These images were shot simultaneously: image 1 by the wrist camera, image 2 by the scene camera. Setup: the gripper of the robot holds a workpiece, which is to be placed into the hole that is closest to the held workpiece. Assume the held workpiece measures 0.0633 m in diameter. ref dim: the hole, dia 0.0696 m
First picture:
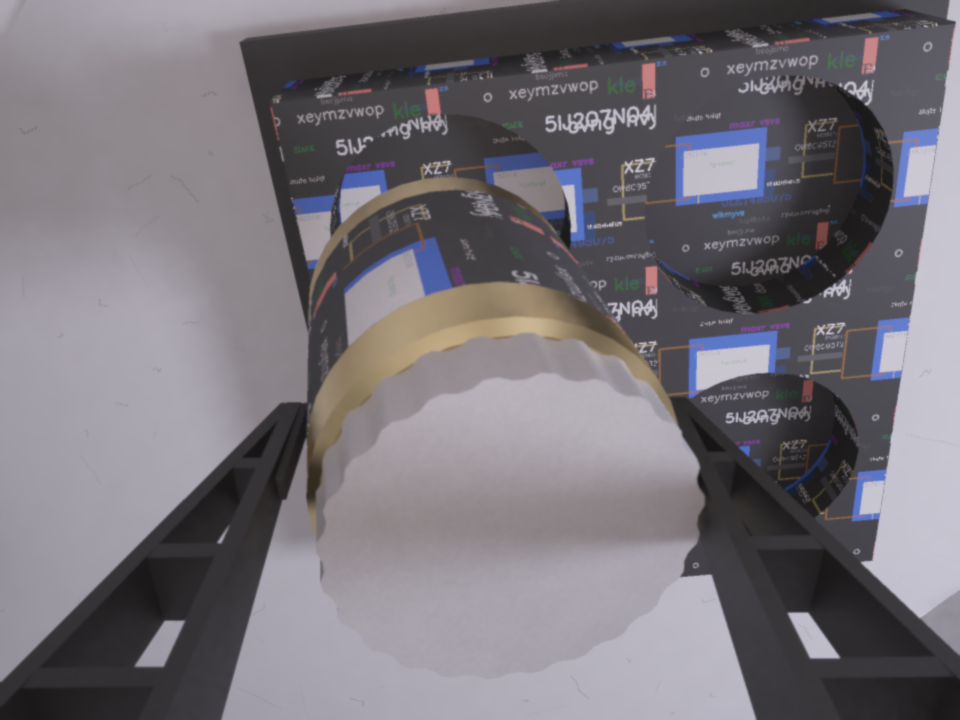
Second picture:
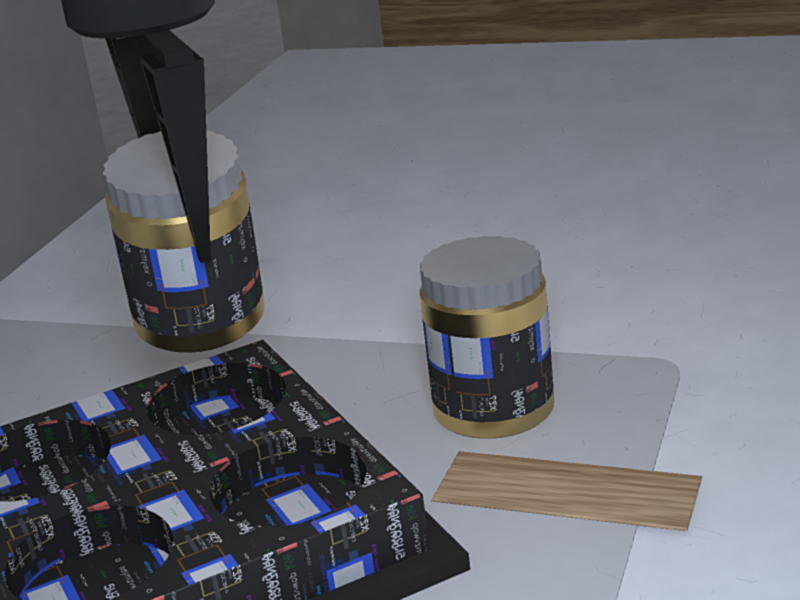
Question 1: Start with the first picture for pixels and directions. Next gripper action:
Tilt the workpiece's tail end 10 degrees left, pivoting on its leading end. Then slide it straight in.
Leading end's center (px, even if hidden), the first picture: (443, 303)
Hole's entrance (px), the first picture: (450, 236)
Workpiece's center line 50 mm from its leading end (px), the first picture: (478, 417)
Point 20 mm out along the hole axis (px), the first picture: (448, 263)
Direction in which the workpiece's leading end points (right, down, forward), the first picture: [-0.17, -0.49, 0.86]
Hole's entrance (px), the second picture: (216, 397)
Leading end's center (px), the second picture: (199, 315)
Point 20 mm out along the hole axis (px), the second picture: (209, 362)
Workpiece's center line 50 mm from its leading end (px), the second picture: (183, 227)
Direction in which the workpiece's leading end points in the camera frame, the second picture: [0.07, 0.81, 0.58]
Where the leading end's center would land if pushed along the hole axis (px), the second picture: (216, 396)
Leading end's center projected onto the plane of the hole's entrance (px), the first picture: (448, 236)
